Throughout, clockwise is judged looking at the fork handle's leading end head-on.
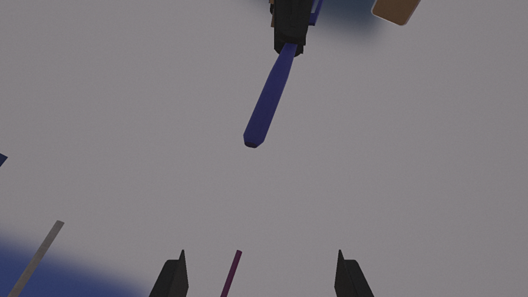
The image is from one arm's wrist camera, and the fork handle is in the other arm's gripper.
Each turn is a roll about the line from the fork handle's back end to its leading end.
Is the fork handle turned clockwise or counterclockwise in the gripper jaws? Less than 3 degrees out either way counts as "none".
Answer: counterclockwise
